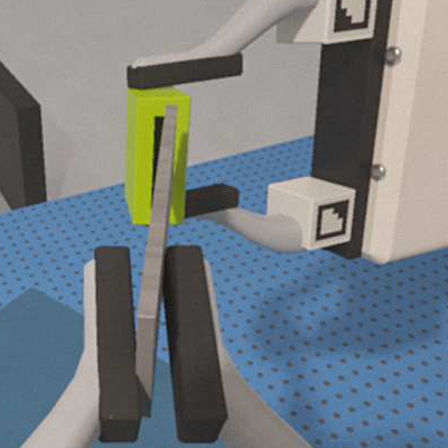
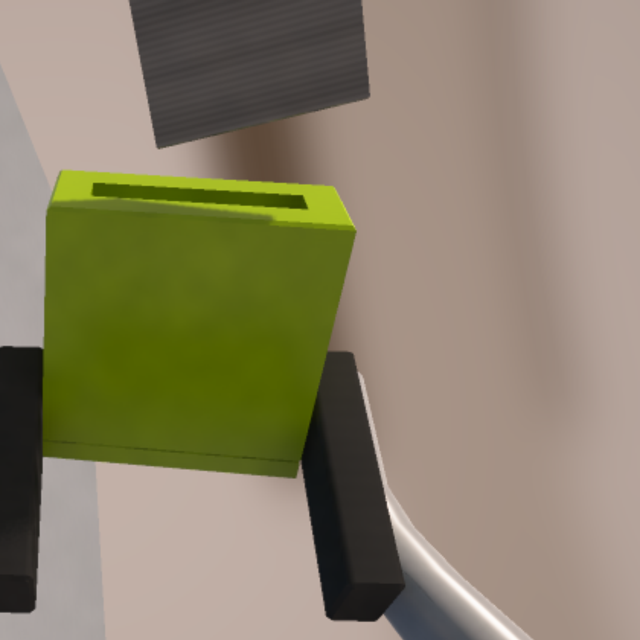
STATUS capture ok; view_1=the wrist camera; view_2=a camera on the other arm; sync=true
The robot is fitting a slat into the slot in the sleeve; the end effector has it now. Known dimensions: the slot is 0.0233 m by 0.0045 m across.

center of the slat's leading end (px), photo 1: [169, 148]
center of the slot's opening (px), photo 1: [161, 164]
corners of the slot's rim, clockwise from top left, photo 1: [154, 116], [172, 115], [167, 209], [150, 209]
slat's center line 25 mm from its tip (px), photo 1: [163, 203]
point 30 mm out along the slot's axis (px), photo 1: [179, 192]
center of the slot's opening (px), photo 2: [197, 195]
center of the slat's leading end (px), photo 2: [259, 123]
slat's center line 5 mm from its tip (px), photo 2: [252, 72]
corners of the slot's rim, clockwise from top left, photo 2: [93, 182], [303, 195], [308, 209], [90, 195]
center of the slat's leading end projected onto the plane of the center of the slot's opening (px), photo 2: [247, 200]
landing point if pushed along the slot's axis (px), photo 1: [165, 142]
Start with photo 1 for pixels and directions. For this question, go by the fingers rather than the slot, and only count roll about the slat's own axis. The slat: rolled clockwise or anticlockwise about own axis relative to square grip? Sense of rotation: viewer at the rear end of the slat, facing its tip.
anticlockwise
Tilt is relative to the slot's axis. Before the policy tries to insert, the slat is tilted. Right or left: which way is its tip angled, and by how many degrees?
Right, 9 degrees
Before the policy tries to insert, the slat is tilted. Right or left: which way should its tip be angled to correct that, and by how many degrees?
Left, 9 degrees
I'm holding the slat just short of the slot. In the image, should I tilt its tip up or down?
Down
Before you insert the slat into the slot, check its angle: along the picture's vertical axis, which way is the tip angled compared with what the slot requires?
Up
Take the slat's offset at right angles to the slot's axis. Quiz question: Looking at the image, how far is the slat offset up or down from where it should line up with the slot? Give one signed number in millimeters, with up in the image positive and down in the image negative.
+5.3 mm
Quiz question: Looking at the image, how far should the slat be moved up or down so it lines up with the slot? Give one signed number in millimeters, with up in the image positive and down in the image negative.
-5.3 mm
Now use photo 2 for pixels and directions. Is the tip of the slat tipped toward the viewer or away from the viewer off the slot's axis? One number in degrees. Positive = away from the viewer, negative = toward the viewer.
-8
